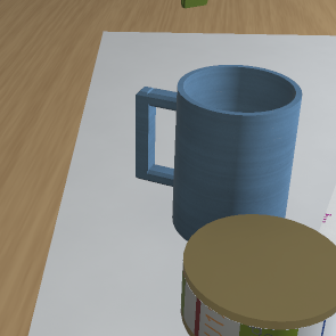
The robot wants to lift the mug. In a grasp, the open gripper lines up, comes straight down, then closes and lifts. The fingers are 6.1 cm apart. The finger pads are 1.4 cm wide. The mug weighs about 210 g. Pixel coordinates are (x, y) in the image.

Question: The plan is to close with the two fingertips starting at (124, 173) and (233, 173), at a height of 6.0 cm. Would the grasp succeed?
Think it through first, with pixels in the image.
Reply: Way in: a finger hits the mug at (242, 112).
Answer: No
